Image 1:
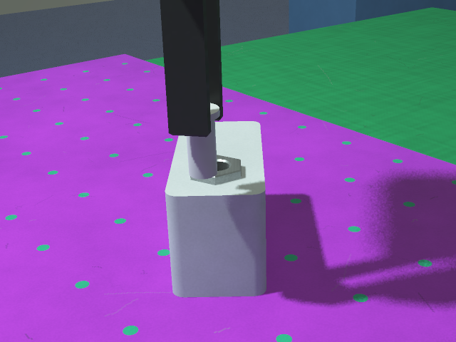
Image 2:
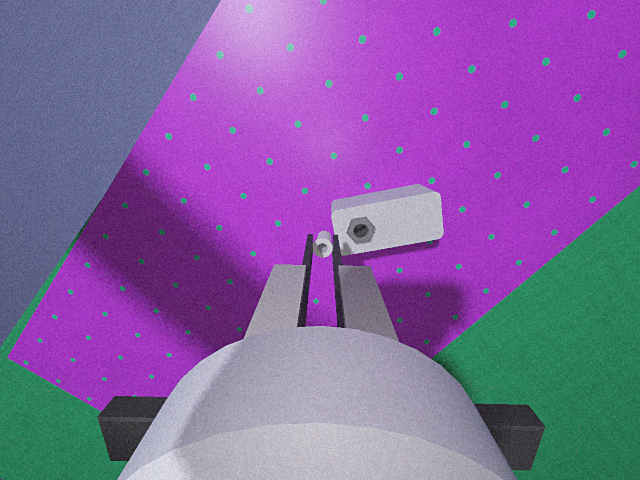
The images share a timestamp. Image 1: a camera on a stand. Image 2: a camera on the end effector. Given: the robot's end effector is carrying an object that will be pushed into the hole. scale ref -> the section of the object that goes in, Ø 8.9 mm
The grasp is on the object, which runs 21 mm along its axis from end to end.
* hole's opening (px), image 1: (215,165)
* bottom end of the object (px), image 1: (203,173)
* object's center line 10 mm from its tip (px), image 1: (201,143)
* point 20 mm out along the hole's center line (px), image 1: (213,110)
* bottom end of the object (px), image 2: (324,237)
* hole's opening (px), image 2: (361,231)
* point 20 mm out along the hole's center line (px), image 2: (364,240)
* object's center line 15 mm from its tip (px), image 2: (323,244)
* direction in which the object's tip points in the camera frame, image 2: [0.07, -0.31, 0.95]
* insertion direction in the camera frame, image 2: [0.03, -0.31, 0.95]
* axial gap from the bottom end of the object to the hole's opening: 7.8 mm
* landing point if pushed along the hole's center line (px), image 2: (324,233)
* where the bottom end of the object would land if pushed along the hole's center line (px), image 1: (204,195)
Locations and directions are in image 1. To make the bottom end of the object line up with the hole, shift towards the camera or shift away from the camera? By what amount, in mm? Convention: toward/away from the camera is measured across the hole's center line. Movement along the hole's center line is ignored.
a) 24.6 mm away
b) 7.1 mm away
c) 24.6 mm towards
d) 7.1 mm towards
a
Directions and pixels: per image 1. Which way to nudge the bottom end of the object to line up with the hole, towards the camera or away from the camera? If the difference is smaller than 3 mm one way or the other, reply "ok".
away
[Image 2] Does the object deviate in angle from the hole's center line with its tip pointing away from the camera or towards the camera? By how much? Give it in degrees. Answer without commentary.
0°
